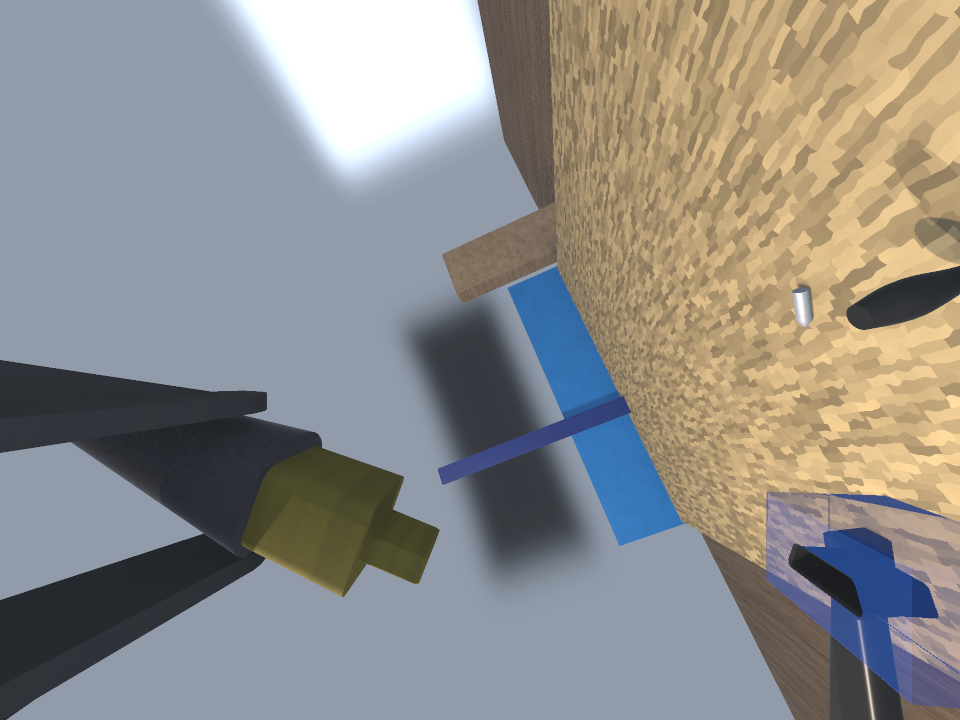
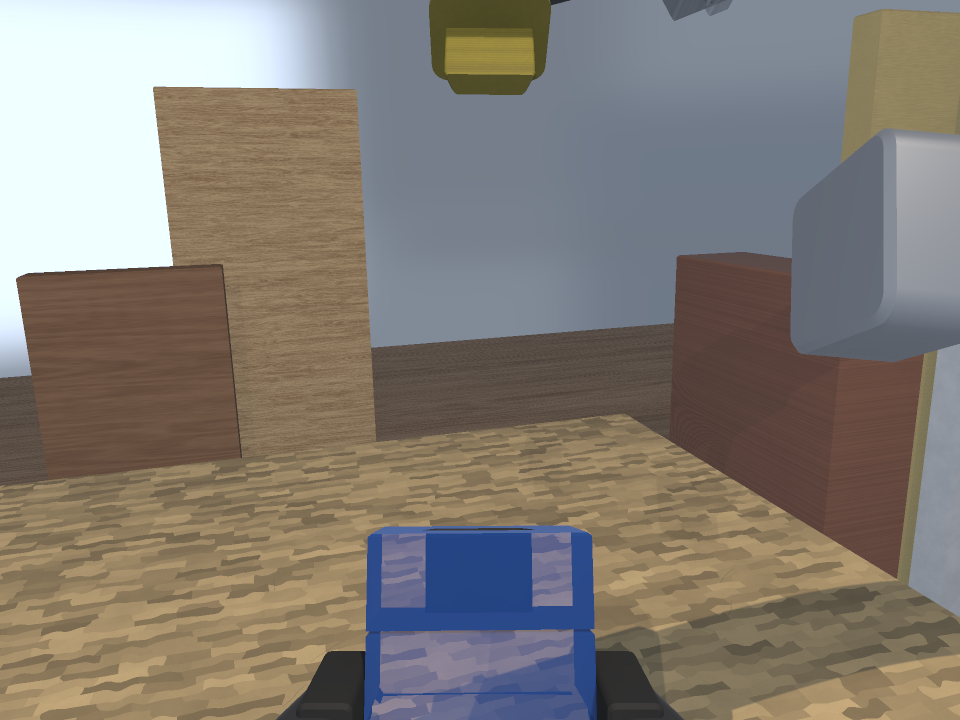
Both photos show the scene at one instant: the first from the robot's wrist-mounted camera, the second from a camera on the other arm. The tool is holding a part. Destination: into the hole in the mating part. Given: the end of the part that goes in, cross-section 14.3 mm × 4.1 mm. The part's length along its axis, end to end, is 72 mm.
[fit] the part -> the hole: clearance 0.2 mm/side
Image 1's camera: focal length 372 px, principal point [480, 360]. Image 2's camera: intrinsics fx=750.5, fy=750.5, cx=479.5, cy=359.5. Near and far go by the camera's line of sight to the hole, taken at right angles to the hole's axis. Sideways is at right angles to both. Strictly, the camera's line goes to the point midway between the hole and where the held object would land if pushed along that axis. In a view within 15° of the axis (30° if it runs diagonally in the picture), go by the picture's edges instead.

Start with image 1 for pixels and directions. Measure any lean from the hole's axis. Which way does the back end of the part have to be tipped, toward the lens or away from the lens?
Away from the lens

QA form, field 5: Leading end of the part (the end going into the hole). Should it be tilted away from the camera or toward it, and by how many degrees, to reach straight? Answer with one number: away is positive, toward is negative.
-10°

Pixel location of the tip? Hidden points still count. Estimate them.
[430, 552]

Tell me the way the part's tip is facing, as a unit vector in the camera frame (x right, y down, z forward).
[0.93, 0.35, -0.07]

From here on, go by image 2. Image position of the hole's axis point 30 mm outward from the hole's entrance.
[477, 321]

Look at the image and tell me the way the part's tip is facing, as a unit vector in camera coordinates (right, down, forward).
[0.00, 0.87, -0.50]

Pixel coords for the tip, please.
[489, 84]

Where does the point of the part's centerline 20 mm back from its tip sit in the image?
[489, 4]

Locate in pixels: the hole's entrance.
[478, 529]

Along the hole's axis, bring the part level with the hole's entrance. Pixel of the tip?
[492, 528]

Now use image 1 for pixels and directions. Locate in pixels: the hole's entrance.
[821, 574]

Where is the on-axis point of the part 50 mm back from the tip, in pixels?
[194, 453]

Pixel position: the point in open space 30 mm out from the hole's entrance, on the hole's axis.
[642, 564]

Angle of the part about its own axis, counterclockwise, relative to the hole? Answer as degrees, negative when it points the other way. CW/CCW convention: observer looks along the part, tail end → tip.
-1

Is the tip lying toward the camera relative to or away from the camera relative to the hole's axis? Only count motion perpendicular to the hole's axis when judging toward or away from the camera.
toward

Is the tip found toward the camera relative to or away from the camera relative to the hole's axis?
toward

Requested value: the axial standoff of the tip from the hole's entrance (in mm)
68.6 mm

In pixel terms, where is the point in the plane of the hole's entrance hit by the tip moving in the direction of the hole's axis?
[831, 573]

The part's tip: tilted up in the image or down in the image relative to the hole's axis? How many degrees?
down, 17°

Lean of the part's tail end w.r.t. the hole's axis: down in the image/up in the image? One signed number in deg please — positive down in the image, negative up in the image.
-17
